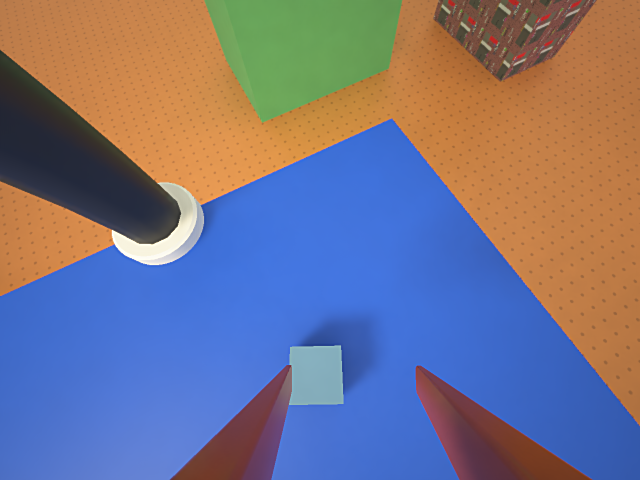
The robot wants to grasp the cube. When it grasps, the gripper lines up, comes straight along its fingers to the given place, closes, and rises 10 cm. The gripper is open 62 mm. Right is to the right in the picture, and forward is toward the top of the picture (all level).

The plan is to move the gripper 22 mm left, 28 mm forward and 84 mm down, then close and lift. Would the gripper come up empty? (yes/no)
yes

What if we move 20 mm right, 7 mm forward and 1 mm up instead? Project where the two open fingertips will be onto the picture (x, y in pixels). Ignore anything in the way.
[331, 362] and [455, 362]

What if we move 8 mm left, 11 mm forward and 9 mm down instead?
[279, 354] and [393, 355]

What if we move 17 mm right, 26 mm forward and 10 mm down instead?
[325, 326] and [436, 326]

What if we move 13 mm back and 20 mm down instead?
[295, 400] and [409, 401]
